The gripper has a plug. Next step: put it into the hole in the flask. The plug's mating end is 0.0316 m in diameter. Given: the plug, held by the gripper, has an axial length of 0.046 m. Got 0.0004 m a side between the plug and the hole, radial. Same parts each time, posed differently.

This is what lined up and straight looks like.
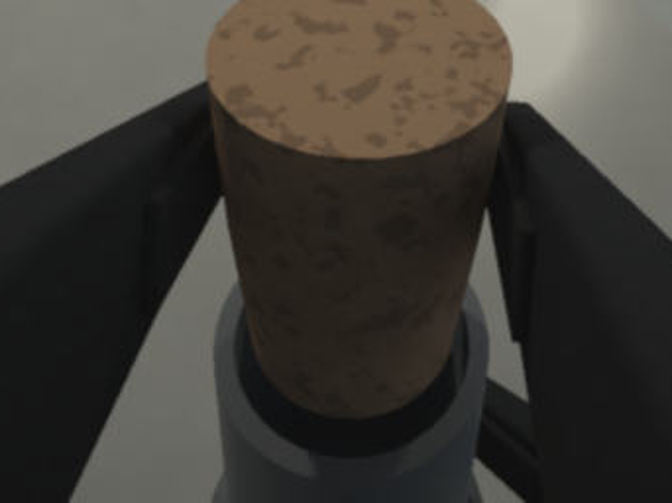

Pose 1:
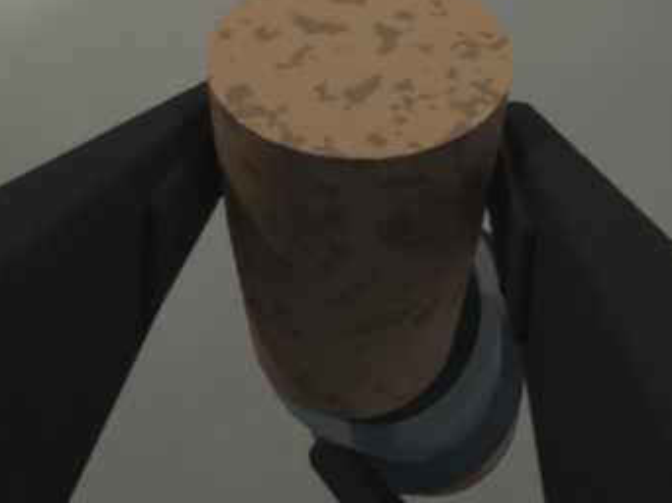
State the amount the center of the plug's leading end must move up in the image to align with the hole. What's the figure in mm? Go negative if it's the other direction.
+4
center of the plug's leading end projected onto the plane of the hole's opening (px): [366, 331]
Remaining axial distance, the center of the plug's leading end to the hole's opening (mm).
Unclear when looking along the axis: roughly 2 to 17 mm. A side view would help.

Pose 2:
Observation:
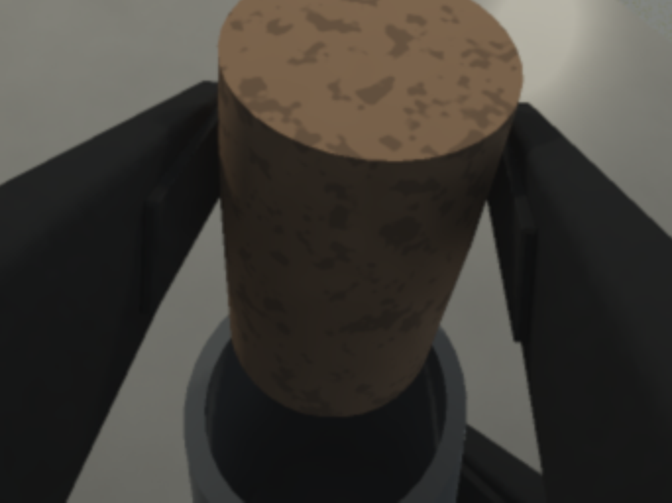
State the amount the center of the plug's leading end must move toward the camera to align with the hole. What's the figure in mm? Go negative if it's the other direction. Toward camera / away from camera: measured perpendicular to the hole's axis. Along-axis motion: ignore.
+5
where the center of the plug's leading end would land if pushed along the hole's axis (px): [332, 353]
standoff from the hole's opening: 9 mm
